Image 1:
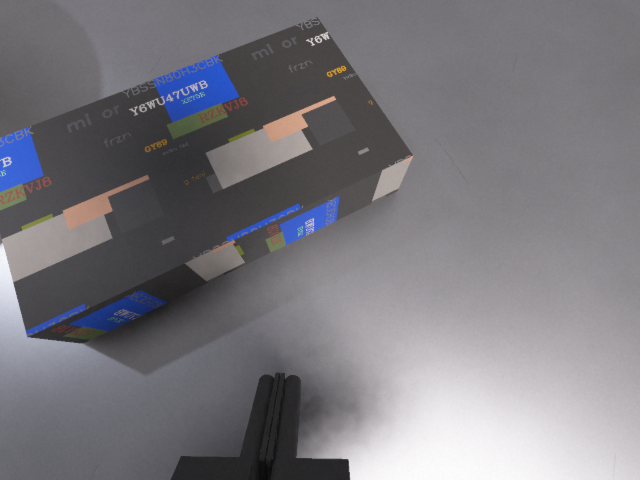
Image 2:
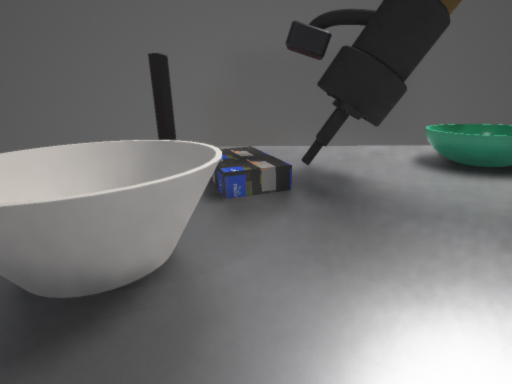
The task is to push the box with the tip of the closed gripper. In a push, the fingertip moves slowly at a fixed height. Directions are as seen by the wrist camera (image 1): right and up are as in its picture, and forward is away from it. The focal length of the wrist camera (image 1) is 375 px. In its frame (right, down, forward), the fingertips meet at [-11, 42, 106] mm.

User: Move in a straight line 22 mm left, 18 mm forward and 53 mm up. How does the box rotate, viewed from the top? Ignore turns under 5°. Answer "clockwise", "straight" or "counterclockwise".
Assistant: straight

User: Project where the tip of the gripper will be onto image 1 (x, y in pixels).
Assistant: [219, 206]

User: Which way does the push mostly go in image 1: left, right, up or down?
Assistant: up

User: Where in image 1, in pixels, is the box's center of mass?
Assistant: [206, 170]

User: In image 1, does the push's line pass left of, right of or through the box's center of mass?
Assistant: Through it

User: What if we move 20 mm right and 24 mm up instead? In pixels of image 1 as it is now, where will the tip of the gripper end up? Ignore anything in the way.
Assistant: [351, 301]

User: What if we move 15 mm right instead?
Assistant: [331, 387]
